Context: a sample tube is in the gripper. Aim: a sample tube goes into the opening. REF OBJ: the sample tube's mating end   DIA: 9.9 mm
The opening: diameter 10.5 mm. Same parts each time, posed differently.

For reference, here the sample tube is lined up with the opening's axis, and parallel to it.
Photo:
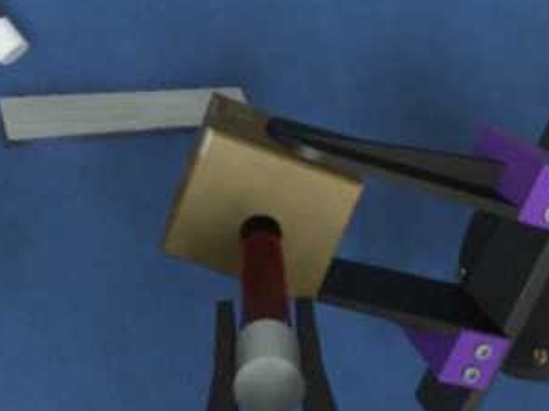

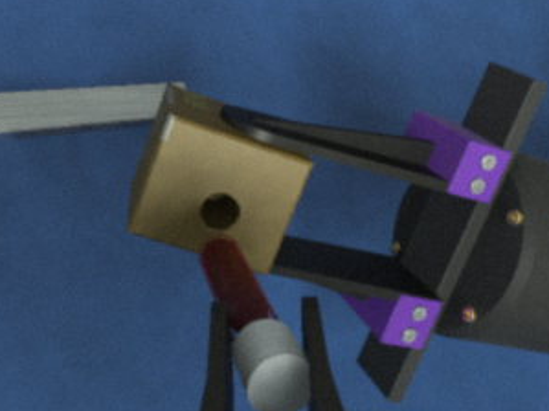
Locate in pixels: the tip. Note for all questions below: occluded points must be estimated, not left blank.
(217, 252)
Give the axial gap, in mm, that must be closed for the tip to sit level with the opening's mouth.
25.6 mm

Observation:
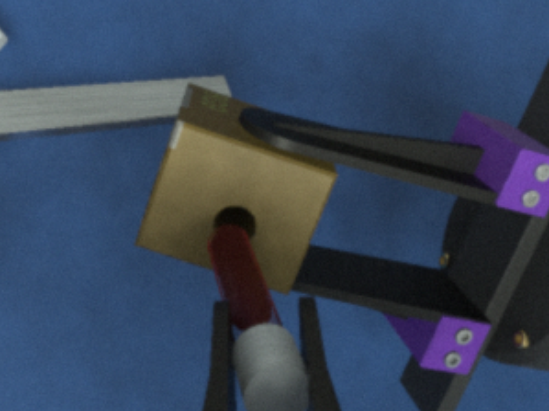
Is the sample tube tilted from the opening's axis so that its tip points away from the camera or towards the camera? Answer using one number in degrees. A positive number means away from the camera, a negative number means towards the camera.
-2
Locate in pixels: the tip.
(227, 241)
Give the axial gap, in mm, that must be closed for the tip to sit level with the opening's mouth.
8.7 mm

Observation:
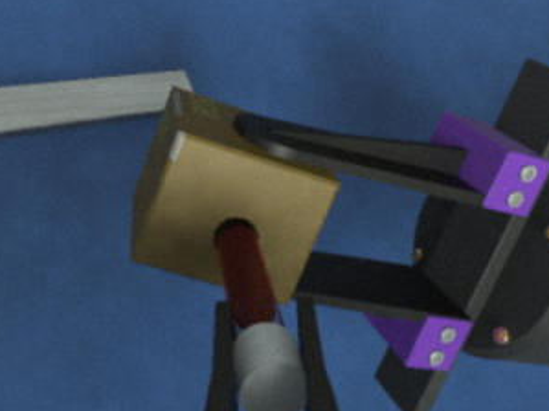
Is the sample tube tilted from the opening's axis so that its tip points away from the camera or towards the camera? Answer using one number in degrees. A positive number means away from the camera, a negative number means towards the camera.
0
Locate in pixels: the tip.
(236, 243)
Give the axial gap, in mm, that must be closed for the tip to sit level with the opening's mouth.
2.4 mm

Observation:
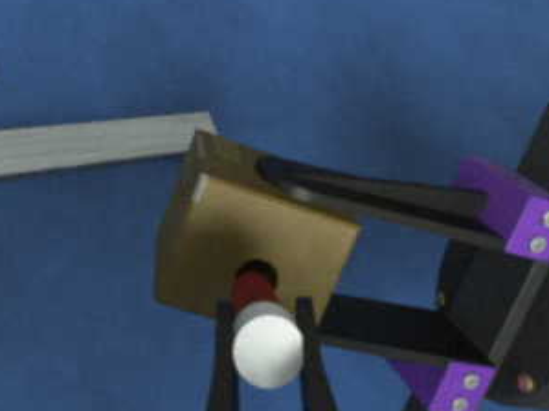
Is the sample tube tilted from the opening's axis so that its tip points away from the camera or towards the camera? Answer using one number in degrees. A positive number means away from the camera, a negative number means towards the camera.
17
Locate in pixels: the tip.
(251, 291)
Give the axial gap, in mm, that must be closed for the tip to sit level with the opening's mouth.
3.2 mm

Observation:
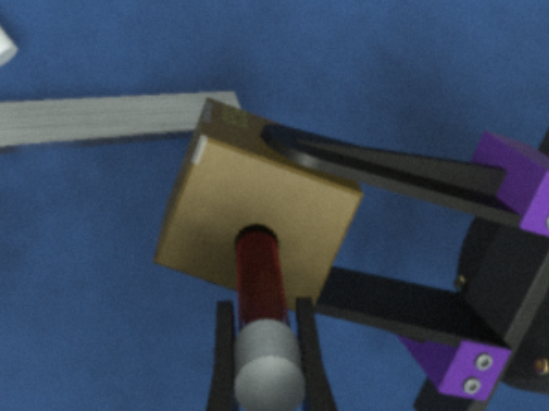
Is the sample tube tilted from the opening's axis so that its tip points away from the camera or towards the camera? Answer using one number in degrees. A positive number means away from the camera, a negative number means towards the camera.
0
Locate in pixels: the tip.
(256, 249)
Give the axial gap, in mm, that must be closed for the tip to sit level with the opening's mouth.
2.6 mm

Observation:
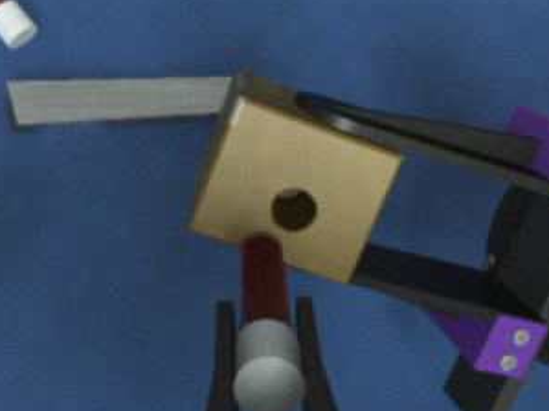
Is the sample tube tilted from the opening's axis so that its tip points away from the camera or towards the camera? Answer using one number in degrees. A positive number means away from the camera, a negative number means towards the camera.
-1
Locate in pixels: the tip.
(261, 249)
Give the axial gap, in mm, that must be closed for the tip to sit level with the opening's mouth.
0.3 mm

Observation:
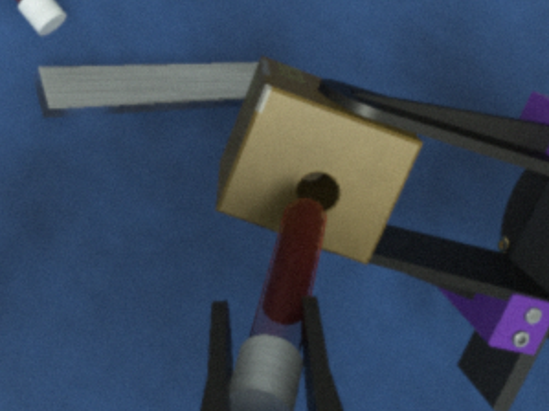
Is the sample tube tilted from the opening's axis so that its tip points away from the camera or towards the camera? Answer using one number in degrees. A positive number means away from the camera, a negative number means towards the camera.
-13
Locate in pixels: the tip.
(305, 214)
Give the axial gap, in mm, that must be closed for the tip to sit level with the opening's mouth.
12.4 mm
